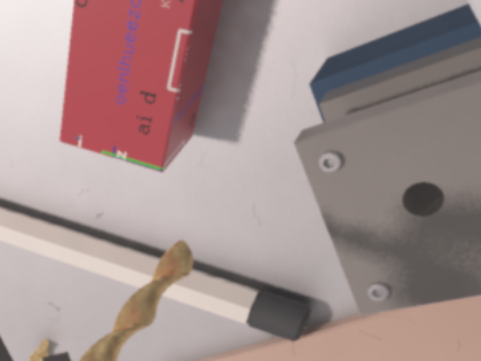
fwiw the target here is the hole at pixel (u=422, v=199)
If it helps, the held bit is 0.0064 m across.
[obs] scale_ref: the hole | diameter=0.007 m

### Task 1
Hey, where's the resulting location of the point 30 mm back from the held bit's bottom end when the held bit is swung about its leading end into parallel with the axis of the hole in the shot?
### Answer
[123, 341]
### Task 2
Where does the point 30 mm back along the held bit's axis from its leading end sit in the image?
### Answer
[112, 346]
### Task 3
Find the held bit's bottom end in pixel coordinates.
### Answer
[185, 253]
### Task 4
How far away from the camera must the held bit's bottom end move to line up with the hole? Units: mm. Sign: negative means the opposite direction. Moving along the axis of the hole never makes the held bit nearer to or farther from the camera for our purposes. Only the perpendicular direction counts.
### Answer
-18
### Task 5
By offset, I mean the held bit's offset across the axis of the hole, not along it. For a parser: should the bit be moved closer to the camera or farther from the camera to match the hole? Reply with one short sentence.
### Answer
It should be moved closer to the camera.
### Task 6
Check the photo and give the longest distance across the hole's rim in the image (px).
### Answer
42 px
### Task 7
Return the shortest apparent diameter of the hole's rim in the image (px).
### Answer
34 px
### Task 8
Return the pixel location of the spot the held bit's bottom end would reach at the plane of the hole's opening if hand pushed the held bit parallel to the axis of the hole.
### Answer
[223, 199]
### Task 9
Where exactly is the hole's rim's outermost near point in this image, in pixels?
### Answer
[433, 184]
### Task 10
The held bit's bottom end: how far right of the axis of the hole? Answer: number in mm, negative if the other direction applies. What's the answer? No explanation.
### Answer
-33
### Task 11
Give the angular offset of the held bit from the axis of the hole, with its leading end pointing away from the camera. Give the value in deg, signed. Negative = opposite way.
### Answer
-4.8
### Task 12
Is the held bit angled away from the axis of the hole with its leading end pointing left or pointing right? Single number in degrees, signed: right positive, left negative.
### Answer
+2.8
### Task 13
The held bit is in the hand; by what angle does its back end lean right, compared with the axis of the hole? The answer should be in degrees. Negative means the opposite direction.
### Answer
-2.8
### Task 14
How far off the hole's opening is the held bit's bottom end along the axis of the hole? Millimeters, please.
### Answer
22 mm
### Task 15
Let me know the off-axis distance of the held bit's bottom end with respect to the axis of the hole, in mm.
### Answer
38 mm
